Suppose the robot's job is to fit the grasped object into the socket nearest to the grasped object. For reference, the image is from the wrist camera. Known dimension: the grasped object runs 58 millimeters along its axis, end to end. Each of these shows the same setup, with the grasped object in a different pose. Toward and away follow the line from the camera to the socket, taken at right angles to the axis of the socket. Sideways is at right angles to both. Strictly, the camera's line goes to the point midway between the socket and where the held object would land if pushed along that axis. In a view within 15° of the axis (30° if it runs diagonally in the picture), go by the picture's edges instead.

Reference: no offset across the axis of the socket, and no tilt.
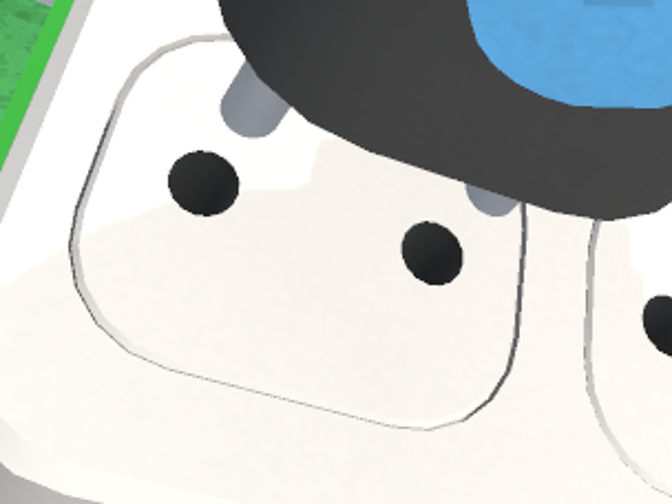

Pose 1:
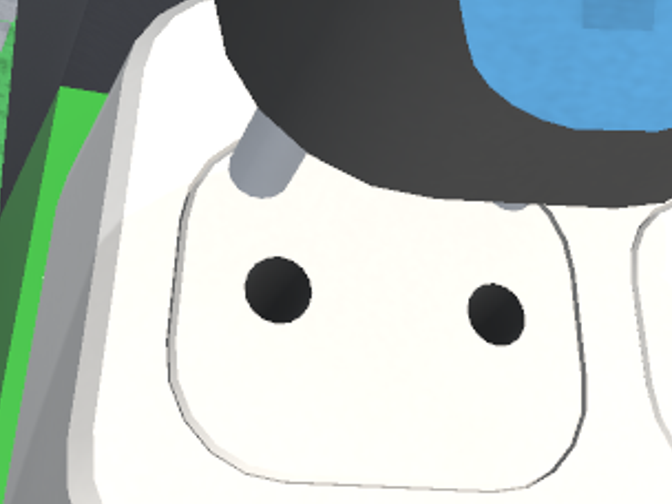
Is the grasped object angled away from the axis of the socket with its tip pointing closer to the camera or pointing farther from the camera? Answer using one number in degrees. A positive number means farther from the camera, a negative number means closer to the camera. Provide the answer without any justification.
-1
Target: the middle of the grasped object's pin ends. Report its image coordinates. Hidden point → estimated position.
[387, 181]
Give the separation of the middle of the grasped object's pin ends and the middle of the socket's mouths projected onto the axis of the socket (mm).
16 mm

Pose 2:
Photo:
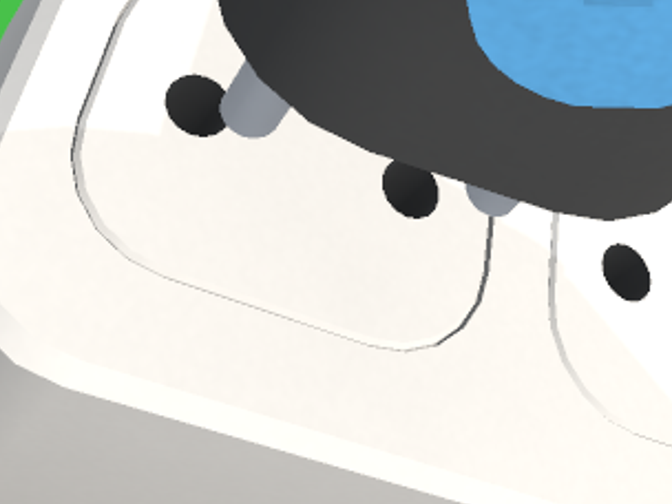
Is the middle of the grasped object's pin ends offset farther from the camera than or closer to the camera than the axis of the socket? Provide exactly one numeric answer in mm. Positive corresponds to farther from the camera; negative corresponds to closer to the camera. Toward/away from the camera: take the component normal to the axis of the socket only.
-5
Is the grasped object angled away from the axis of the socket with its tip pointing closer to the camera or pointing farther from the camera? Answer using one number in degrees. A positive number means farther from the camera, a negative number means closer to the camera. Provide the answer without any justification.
3
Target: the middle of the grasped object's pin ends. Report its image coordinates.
[372, 155]
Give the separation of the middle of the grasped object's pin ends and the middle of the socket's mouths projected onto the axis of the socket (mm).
11 mm

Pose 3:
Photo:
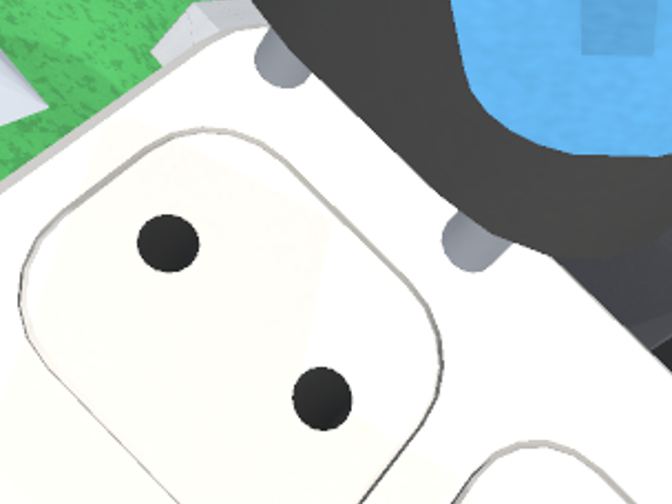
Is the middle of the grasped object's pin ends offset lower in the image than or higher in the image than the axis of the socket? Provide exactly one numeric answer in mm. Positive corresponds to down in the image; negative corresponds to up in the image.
0
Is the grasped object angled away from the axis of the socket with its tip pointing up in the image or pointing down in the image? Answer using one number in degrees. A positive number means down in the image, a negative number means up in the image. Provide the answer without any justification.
0
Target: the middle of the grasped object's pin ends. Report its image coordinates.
[372, 155]
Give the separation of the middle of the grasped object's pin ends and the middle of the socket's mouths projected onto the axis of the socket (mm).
29 mm

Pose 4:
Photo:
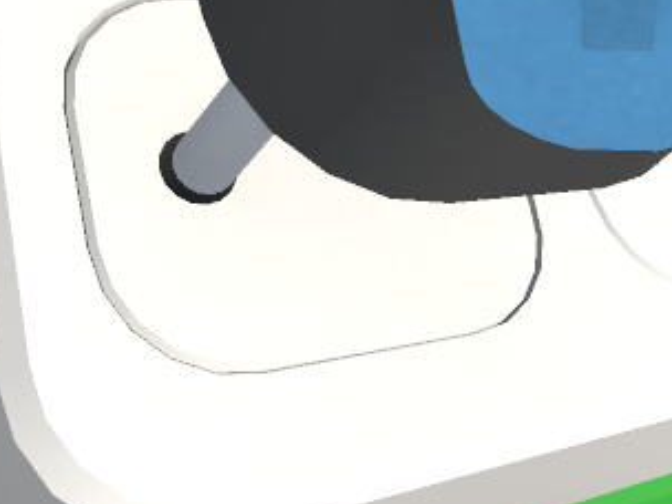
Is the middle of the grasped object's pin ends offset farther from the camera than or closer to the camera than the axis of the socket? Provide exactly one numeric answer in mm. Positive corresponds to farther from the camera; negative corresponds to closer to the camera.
0
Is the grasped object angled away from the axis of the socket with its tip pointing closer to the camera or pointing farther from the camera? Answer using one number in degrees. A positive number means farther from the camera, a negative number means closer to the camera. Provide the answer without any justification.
0
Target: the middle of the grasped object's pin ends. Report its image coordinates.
[326, 159]
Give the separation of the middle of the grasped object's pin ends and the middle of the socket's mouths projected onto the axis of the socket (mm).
1 mm
